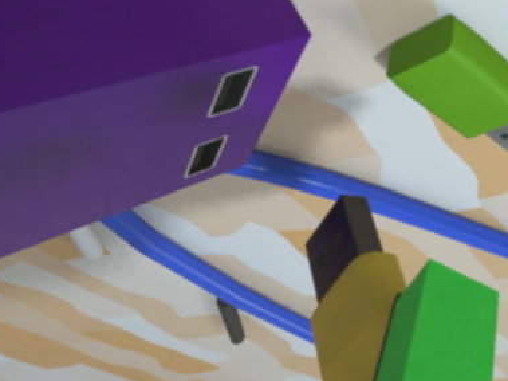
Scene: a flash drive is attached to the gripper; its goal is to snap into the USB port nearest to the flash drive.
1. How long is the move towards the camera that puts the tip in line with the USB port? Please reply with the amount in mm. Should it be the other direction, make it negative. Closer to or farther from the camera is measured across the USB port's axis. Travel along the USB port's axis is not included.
1.3
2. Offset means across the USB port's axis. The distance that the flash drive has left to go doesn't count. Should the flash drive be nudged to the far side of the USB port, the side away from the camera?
No
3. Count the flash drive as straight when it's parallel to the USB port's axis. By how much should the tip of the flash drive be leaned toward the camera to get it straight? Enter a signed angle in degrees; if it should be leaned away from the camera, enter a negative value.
25°
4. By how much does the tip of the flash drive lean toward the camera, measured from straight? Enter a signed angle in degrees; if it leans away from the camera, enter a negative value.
-25°
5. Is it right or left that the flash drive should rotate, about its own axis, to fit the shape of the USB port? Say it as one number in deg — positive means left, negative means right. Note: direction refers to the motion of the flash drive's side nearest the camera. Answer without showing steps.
16
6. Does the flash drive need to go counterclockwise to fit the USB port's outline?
Yes
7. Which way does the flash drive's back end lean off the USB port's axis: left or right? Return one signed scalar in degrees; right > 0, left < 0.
-12
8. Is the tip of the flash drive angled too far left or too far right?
Too far right
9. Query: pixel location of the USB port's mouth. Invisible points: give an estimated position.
[232, 92]
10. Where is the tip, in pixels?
[335, 219]
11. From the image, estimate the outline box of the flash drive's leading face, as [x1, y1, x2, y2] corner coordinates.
[303, 192, 367, 245]
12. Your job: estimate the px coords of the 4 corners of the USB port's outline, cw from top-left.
[225, 75], [255, 67], [238, 106], [209, 115]
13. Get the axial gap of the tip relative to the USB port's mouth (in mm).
26.5
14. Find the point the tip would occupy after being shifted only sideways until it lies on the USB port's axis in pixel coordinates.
[310, 232]
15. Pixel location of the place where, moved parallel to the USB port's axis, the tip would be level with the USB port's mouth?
[257, 83]
